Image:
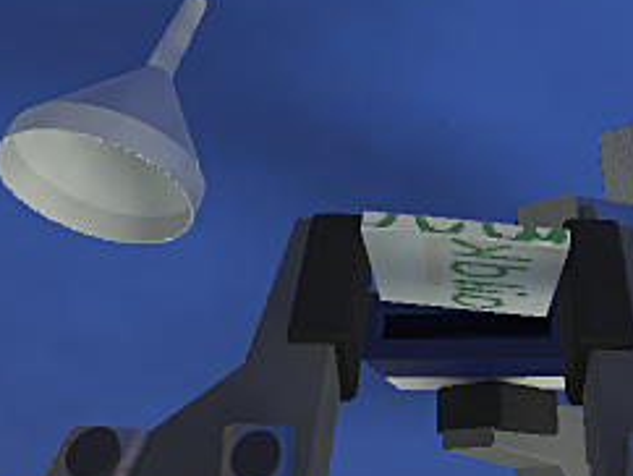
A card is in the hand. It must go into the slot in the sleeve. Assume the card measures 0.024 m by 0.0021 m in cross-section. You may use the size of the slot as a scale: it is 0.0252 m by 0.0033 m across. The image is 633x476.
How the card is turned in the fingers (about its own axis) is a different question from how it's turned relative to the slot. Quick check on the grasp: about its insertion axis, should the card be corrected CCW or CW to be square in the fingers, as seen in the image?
CCW
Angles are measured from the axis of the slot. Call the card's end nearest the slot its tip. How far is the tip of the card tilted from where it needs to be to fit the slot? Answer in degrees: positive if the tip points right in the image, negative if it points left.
-11°
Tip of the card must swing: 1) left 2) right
2
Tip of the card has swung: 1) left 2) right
1
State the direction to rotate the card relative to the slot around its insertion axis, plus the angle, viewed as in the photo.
counterclockwise, 4°
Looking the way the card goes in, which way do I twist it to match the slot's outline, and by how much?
Counterclockwise, 4°
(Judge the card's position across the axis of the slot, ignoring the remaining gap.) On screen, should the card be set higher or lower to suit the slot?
lower
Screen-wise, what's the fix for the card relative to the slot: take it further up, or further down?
Take it further down on the screen.
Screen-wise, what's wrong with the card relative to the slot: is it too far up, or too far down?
It's too far up on the screen.
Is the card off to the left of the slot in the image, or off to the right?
It's off to the right.
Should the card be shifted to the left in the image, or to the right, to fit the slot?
It should be shifted to the left.
